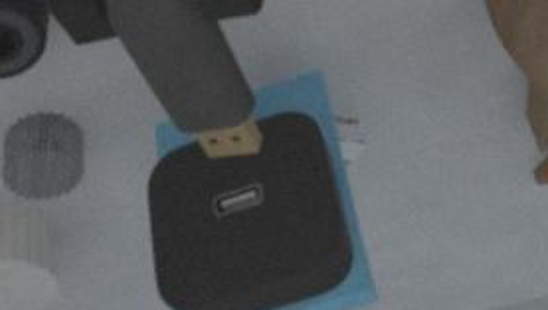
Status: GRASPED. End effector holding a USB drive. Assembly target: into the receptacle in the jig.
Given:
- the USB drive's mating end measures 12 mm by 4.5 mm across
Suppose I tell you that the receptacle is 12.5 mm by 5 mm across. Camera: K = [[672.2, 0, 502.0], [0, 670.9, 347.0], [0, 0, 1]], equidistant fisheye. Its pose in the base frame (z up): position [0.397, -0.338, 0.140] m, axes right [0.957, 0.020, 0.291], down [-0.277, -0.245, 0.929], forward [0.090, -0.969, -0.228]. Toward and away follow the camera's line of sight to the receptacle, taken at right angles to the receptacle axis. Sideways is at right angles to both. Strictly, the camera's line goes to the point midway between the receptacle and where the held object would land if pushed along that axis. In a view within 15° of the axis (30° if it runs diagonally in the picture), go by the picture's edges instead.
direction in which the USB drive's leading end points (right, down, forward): [0.03, 0.35, 0.94]
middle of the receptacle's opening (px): [237, 200]

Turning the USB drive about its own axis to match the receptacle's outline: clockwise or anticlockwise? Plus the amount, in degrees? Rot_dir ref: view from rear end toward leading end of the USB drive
anticlockwise, 16°

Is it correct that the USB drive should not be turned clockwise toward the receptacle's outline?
Yes

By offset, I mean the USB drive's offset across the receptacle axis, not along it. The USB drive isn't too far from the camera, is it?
No, it isn't.

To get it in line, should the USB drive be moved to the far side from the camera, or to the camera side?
To the far side from the camera, 8.5 mm.

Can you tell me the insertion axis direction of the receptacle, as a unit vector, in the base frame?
[0.00, -1.00, 0.00]

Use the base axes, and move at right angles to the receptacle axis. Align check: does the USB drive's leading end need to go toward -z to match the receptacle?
yes

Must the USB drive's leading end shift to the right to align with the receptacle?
no

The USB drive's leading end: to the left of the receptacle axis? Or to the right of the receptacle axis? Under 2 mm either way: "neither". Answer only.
right
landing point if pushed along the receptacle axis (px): [274, 206]

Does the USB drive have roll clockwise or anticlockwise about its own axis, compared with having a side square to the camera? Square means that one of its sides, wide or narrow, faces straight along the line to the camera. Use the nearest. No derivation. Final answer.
clockwise
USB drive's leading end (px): [235, 147]

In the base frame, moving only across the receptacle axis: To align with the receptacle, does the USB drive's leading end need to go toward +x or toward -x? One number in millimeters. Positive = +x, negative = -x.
-9.4
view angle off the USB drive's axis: 44°
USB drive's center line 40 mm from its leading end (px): [161, 16]
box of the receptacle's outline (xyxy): [214, 184, 261, 215]

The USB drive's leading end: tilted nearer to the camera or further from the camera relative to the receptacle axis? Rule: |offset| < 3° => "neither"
nearer

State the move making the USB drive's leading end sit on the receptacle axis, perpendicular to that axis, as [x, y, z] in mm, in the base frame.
[-9.4, 0.0, -5.4]
